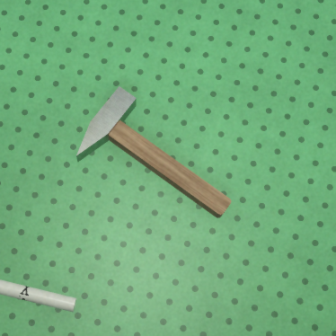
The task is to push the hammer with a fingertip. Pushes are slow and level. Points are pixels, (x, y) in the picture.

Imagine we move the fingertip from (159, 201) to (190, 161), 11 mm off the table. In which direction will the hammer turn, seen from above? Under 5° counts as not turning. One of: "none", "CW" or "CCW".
CCW
